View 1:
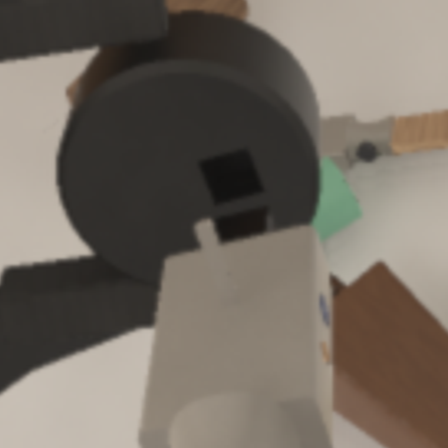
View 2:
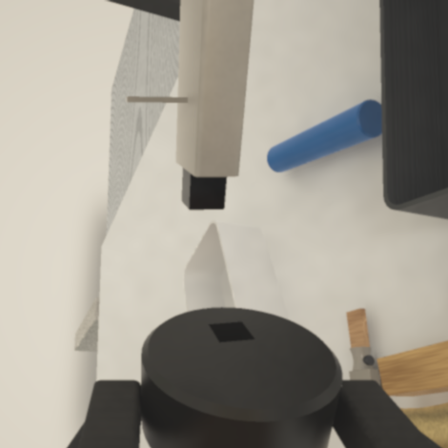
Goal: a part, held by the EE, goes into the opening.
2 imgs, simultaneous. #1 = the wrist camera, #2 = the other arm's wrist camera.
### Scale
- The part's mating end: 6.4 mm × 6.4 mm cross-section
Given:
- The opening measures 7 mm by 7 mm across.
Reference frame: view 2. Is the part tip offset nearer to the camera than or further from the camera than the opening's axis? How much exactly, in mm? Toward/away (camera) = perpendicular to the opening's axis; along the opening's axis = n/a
3 mm further
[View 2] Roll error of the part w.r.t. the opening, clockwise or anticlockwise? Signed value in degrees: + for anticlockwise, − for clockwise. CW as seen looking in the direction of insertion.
-2
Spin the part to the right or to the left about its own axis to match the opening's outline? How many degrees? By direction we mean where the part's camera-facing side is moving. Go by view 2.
2 degrees right
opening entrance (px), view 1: [231, 176]
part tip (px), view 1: [249, 233]
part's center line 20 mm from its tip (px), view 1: [241, 346]
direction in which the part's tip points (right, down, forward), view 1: [0.06, -0.36, 0.93]
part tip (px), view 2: [202, 205]
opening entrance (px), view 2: [231, 331]
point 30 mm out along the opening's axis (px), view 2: [245, 174]
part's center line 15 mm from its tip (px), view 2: [207, 117]
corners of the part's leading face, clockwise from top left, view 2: [181, 202], [214, 201], [224, 209], [188, 210]
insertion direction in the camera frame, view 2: [-0.01, 0.92, 0.40]
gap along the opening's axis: 24 mm
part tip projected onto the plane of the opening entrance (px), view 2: [195, 320]
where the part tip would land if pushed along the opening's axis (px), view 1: [256, 129]
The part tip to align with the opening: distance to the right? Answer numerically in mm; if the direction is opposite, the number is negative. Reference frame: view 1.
-3
